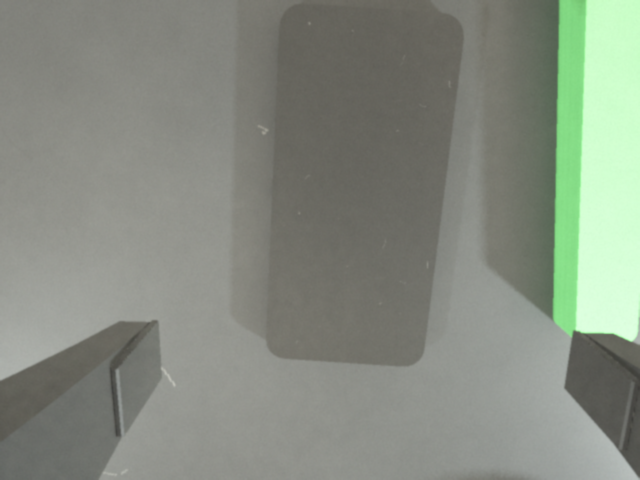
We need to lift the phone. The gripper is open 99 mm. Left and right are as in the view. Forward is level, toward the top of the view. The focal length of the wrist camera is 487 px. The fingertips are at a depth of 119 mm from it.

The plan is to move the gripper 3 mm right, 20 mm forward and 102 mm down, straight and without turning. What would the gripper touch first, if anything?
Nothing

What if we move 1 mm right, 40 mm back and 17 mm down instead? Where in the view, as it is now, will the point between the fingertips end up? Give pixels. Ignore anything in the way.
(359, 451)

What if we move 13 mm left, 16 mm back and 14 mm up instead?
(307, 447)
